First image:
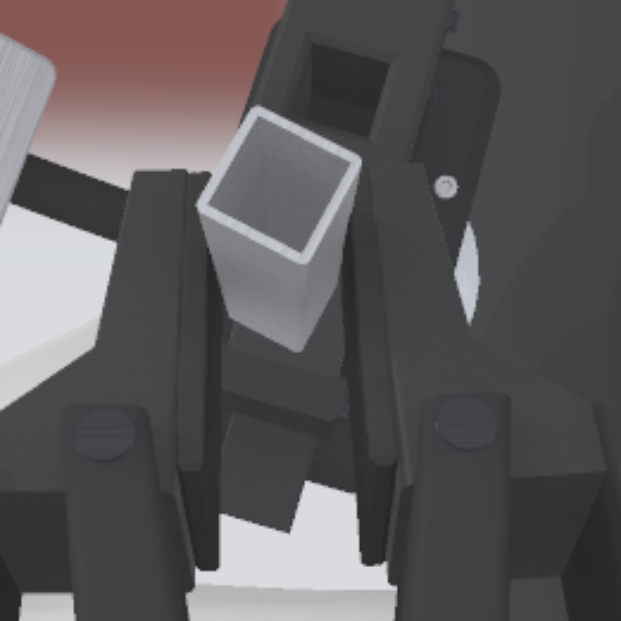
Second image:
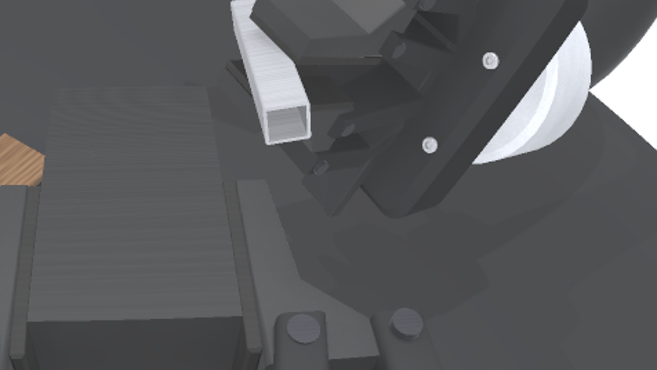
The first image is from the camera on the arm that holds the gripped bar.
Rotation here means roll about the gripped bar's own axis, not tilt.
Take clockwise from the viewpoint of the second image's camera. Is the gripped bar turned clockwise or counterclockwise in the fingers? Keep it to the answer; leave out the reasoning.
counterclockwise
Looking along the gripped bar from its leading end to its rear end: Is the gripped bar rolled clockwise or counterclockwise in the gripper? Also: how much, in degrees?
counterclockwise, 29.7°
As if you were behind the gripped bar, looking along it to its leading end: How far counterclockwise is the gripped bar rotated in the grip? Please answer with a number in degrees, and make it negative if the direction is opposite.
-29.7
